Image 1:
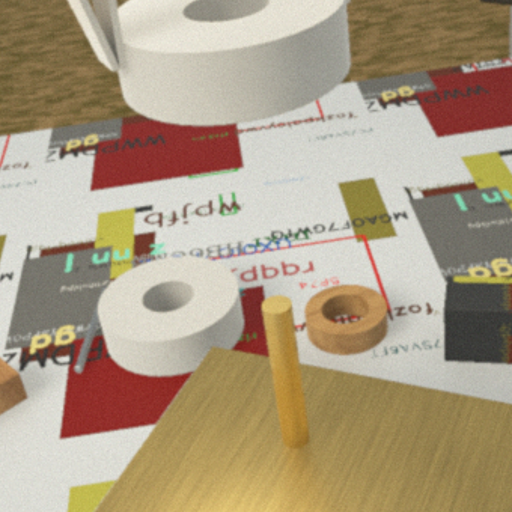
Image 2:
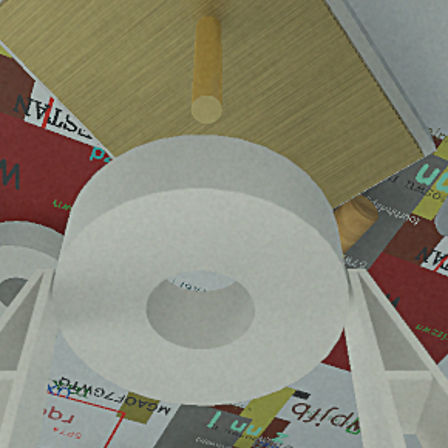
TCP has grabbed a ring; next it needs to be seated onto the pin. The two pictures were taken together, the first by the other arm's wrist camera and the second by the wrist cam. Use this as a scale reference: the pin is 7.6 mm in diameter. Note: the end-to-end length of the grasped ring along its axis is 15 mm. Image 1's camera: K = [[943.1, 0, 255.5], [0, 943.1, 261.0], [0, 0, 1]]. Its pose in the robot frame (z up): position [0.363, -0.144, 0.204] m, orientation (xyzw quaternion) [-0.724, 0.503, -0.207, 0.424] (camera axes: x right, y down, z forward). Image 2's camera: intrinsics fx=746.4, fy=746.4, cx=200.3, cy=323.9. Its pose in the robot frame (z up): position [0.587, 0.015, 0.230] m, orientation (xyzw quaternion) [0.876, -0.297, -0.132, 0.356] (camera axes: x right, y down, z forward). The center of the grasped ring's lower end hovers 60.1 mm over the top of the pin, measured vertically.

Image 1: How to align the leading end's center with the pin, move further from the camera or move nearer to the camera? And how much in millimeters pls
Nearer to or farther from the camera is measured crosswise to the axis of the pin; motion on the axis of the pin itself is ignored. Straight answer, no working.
Nearer, 3.6 mm

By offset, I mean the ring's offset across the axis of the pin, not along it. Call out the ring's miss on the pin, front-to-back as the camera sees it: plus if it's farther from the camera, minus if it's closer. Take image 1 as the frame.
+3.6 mm
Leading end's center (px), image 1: [236, 74]
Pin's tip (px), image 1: [276, 304]
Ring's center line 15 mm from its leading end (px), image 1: [226, 7]
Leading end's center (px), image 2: [202, 254]
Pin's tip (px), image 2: [206, 109]
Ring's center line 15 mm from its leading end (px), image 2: [200, 310]
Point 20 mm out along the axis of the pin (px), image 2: [205, 154]
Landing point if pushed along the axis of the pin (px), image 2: [206, 94]
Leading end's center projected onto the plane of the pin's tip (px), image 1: [269, 296]

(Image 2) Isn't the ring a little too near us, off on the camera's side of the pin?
Yes

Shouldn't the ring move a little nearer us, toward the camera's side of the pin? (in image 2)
No
